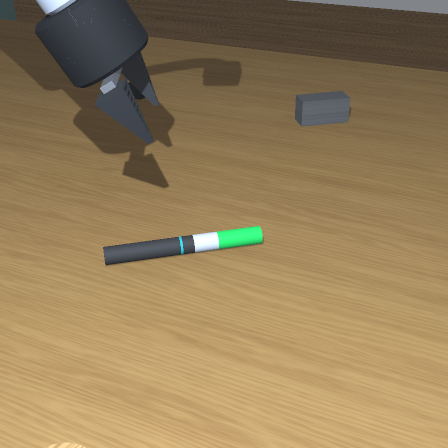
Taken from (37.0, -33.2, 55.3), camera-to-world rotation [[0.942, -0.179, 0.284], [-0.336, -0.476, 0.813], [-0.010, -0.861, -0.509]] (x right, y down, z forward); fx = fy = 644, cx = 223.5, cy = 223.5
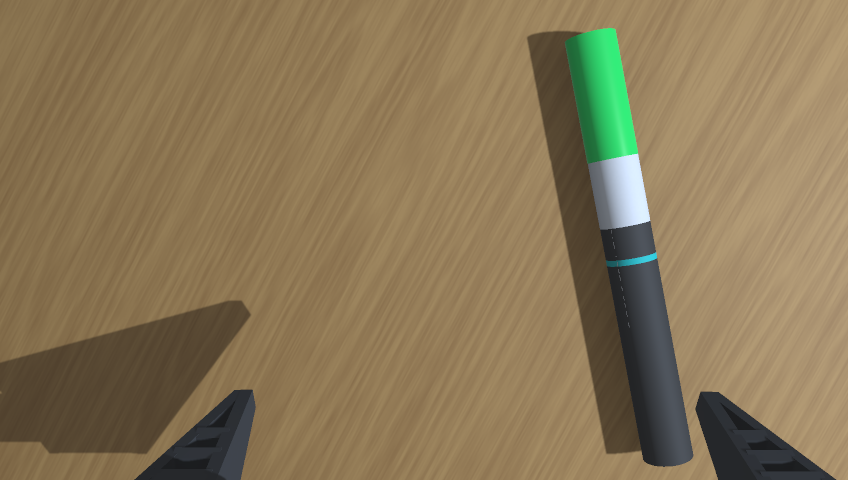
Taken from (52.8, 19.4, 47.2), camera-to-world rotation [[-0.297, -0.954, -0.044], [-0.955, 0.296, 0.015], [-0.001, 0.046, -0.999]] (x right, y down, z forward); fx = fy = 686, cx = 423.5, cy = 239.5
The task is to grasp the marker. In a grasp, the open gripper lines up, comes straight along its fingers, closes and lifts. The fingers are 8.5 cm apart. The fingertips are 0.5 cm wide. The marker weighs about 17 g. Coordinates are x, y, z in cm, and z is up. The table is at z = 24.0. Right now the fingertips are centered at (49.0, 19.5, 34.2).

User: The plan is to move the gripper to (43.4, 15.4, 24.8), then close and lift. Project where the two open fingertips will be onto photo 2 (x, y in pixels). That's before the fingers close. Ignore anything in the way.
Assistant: (495, 445) and (752, 446)

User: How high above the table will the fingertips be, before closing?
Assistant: 0.8 cm

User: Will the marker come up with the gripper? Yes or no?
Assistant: Yes
